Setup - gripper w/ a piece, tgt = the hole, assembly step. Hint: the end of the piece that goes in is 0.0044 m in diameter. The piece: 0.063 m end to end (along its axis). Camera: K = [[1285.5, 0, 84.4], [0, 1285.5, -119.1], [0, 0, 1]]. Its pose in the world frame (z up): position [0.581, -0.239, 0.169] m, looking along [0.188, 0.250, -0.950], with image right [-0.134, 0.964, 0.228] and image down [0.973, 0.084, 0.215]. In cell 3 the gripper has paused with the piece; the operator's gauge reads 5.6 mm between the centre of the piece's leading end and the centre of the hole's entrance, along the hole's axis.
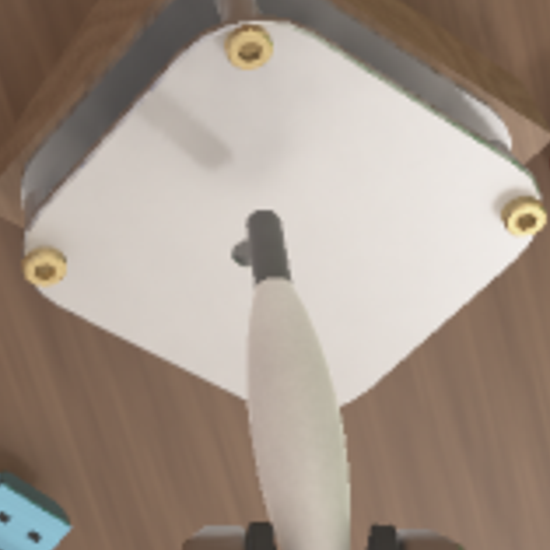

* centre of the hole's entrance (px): (250, 253)
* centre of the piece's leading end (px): (263, 222)
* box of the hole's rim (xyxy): [232, 239, 268, 266]
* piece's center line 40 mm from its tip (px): (309, 510)
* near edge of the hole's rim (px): (247, 240)
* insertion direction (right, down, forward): [-0.05, -0.46, 0.89]
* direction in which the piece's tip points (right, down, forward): [0.01, -0.46, 0.89]
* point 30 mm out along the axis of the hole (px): (295, 446)
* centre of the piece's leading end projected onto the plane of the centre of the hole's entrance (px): (255, 192)

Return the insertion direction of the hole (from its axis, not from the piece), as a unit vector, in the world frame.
[-0.27, 0.13, -0.95]

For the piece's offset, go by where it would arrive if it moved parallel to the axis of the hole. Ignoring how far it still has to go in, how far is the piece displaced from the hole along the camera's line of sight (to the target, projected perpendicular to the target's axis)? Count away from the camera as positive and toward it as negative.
-10.0 mm

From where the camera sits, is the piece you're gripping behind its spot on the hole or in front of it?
In front

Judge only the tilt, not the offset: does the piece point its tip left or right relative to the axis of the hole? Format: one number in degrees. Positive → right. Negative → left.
+4

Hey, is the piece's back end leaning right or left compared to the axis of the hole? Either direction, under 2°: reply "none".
left

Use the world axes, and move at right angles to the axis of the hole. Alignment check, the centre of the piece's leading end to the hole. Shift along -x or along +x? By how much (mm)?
+x, 9.8 mm

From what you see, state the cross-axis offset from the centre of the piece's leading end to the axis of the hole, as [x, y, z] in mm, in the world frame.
[9.8, 1.9, -2.5]
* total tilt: 4°
